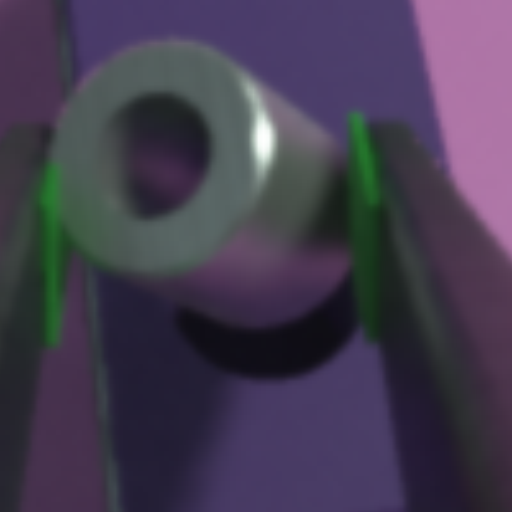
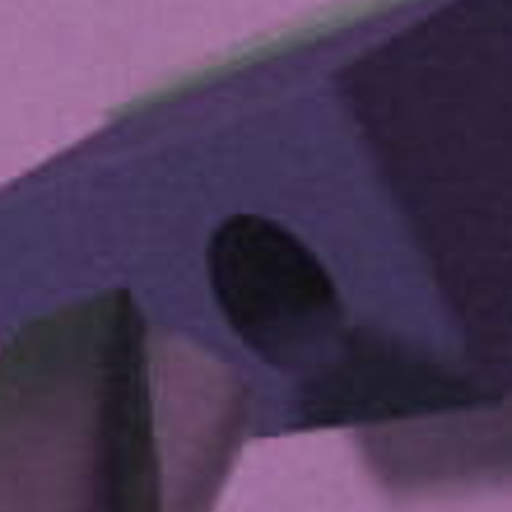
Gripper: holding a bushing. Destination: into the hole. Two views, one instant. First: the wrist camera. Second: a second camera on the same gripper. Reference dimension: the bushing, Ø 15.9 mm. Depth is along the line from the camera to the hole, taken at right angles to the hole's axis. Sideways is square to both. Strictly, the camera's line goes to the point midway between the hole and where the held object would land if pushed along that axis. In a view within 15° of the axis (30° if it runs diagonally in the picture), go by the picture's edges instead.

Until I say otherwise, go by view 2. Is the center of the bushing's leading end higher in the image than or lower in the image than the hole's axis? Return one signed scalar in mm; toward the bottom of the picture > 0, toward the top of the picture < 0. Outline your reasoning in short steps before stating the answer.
Leading end at [170, 383], hole at [274, 297]
Gap along the axis ≈ 13.9 mm
Pushed straight in, it lands at [279, 305]
Its miss has a component of 9.8 px toward the bottom of the picture
Scale that way ≈ 11.31 px/mm
Offset = 9.8 / 11.31 = 0.9 mm
Final answer: 0.9

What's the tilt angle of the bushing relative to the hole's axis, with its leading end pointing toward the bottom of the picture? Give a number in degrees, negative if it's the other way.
-24
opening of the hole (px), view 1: [267, 280]
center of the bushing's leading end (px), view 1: [260, 217]
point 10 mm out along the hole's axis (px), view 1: [270, 235]
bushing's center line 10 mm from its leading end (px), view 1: [206, 186]
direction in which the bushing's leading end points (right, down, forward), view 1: [0.39, 0.37, 0.84]
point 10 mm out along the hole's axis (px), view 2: [197, 351]
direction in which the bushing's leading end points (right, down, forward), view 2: [0.37, -0.77, 0.51]
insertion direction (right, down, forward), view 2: [0.66, -0.47, 0.58]
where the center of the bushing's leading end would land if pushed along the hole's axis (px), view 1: [256, 281]
